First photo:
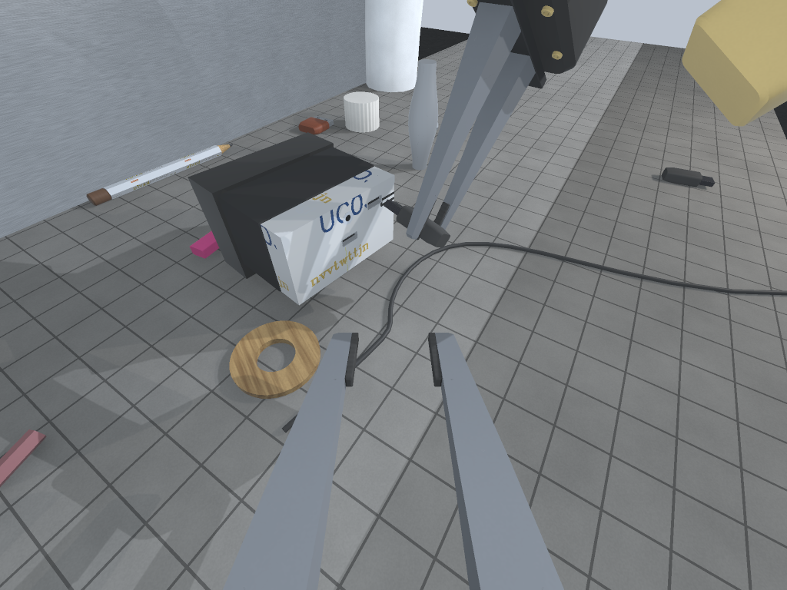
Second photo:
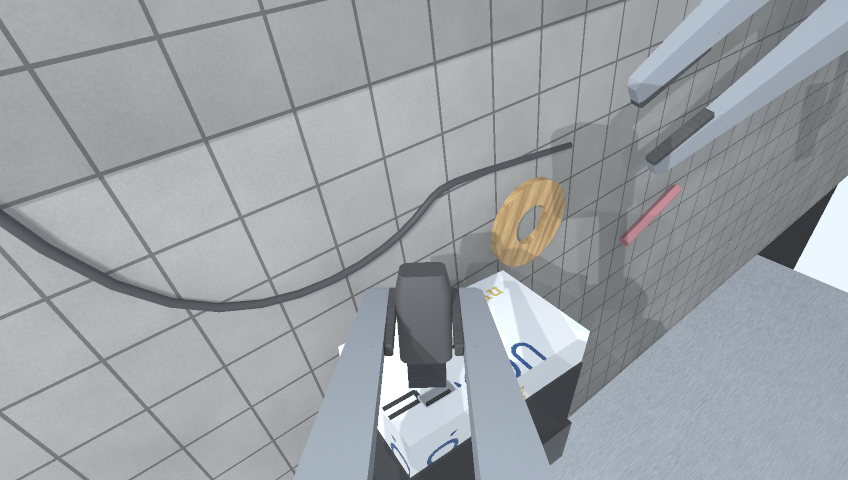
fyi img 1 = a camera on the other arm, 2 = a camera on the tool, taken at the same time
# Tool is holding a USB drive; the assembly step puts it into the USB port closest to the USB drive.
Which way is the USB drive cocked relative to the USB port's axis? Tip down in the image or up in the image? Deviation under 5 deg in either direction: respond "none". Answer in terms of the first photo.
Up
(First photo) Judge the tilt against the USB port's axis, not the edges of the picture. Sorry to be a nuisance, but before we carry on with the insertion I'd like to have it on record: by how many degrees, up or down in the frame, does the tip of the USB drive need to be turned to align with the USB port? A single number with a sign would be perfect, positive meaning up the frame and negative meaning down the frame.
-8°
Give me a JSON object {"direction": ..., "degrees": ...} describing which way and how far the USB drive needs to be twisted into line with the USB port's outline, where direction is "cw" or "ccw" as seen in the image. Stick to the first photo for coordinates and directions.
{"direction": "ccw", "degrees": 35}
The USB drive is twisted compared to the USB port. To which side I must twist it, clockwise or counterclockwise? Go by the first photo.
Counterclockwise
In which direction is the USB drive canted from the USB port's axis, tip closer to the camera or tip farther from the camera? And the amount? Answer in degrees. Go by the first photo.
Closer, 3 deg
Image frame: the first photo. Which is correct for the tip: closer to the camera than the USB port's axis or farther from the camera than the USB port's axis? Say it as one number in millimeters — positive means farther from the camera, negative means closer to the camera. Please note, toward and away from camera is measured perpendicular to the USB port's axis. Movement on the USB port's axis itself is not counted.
+3.1
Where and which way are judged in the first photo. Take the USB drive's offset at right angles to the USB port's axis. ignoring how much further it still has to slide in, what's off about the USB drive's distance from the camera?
it's too far
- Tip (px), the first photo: [390, 203]
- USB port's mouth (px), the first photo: [374, 202]
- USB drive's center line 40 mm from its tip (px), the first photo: [441, 239]
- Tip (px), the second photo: [427, 383]
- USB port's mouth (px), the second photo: [437, 393]
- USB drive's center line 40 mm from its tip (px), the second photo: [422, 273]
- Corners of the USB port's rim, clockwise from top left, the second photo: [418, 397], [447, 380], [456, 389], [426, 407]
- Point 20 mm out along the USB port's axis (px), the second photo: [438, 351]
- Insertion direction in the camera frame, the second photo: [0.00, 0.84, 0.54]
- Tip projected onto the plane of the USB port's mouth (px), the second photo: [427, 400]
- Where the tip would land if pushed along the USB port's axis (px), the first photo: [379, 198]
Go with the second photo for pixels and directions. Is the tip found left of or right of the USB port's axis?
Left
